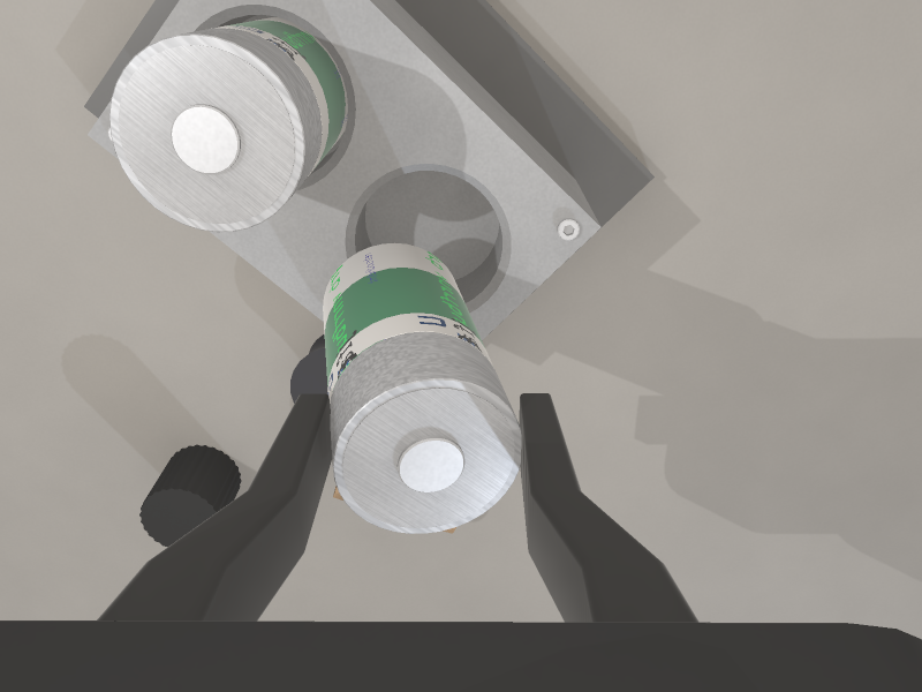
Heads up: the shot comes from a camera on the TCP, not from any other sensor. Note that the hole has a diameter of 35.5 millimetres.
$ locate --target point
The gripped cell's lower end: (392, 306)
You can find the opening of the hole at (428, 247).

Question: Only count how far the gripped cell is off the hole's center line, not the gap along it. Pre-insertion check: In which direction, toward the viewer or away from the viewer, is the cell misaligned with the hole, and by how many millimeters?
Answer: Away from the viewer, 15.6 mm
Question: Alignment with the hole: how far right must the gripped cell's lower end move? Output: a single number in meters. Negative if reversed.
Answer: 0.0057
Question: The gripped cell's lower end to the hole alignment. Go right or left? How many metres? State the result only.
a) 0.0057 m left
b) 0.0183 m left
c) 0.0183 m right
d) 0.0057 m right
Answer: d
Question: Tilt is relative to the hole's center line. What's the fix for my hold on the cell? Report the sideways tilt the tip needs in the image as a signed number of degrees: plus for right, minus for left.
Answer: 12°
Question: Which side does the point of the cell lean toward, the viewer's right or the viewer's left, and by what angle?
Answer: The viewer's left, 12°
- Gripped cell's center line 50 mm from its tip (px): (421, 425)
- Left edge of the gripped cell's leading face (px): (323, 298)
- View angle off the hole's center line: 19 degrees
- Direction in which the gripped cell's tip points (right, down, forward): [-0.19, -0.48, 0.86]
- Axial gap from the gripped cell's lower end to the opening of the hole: 0.0033 m
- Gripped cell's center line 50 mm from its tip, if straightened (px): (365, 416)
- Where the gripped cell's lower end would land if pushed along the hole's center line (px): (393, 301)
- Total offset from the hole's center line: 0.0166 m
